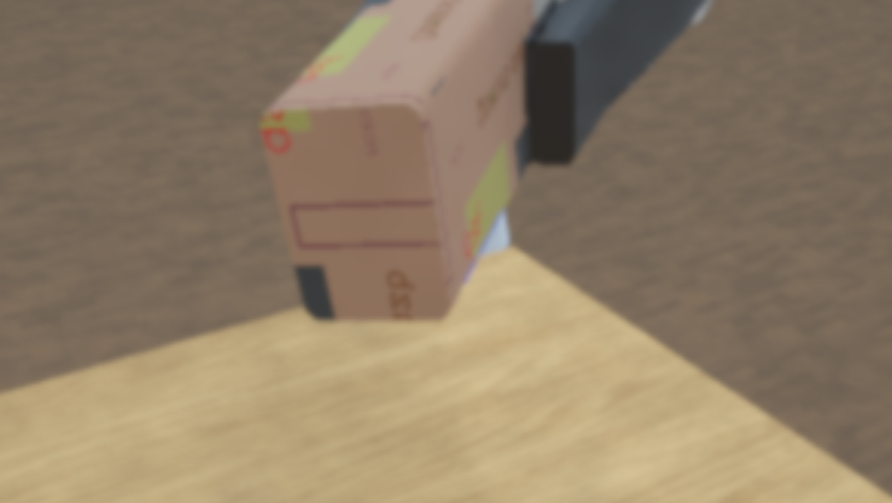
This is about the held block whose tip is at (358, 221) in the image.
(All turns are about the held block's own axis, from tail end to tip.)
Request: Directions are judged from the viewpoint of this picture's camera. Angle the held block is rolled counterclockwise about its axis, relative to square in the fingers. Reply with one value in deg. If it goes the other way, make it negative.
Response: +4
